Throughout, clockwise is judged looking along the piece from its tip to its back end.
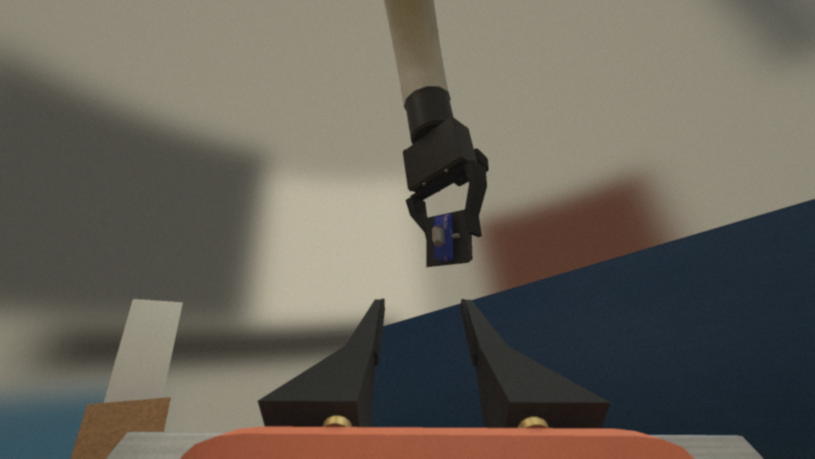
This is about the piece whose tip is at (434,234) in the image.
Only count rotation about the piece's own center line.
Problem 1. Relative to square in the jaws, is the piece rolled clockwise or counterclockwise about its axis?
Clockwise
